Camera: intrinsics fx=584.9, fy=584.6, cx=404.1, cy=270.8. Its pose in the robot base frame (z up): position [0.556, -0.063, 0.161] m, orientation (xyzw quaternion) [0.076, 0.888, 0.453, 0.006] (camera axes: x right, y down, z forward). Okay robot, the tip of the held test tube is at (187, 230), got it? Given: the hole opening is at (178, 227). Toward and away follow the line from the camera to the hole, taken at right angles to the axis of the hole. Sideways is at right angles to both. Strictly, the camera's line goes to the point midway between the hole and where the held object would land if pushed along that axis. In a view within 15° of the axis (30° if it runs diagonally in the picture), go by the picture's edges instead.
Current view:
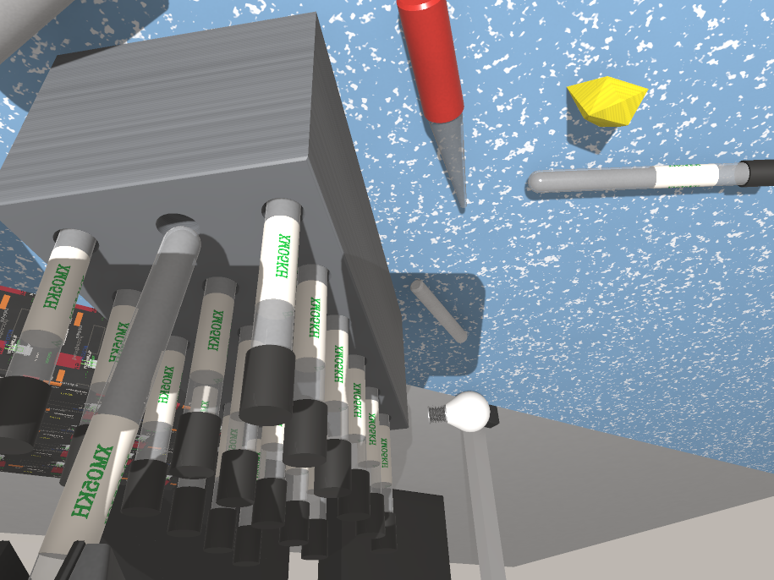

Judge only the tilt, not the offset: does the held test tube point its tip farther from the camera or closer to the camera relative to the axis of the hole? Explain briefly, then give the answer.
If it were straight, the held test tube would be seen about 51° from end-on
It's seen about 56° from end-on
Its rear end leans 56 - 51 = 5° farther from the camera, so its tip points closer to the camera
Answer: closer
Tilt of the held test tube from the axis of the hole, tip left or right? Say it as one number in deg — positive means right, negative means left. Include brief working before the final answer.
Tip at (187, 230)
50 mm back along its center line: (111, 433)
If it were straight, that would be at (144, 431)
The difference has a component of 32.1 px left
At about 5.68 px/mm, that's 32.1 / 5.68 = 5.7 mm
Its rear end leans asin(5.7 / 50) = 7° that way, so its tip points right
Answer: 7
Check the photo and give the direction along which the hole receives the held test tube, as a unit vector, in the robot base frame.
[0.00, 0.00, -1.00]
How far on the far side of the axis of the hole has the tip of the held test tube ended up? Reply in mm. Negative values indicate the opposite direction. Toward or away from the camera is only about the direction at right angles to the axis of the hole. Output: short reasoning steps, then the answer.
Tip at (187, 230), hole at (178, 227)
Gap along the axis ≈ 6.1 mm
Pushed straight in, it lands at (191, 211)
Its miss has a component of 18.6 px closer to the camera
Scale that way ≈ 2.54 px/mm
Offset = 18.6 / 2.54 = 7.3 mm
Answer: -7.3
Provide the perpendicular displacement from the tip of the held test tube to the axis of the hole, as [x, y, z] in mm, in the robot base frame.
[5.7, 5.1, 0.0]
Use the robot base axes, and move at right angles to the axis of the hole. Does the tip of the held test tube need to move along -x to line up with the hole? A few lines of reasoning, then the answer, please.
Move right ≈ -2.1 mm, along [-0.85, 0.53, 0.00]
Move farther from the camera ≈ 7.3 mm, along [0.53, 0.85, 0.00]
x: -2.1 × -0.85 + 7.3 × 0.53 = 5.7 mm
Answer: no
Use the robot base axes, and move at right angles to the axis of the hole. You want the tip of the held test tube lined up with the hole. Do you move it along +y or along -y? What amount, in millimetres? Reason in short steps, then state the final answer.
Move right ≈ -2.1 mm, along [-0.85, 0.53, 0.00]
Move farther from the camera ≈ 7.3 mm, along [0.53, 0.85, 0.00]
y: -2.1 × 0.53 + 7.3 × 0.85 = 5.1 mm
Answer: 5.1 mm +y
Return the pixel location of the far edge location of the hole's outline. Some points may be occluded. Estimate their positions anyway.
(175, 240)
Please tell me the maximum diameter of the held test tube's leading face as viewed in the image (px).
17
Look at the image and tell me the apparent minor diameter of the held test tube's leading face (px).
9
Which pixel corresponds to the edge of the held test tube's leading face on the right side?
(195, 232)
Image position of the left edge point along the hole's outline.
(155, 222)
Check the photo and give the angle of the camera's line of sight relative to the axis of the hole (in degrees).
51
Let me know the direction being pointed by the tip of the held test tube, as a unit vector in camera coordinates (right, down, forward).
[0.08, -0.82, 0.57]
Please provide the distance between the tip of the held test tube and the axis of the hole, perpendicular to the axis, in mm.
7.6
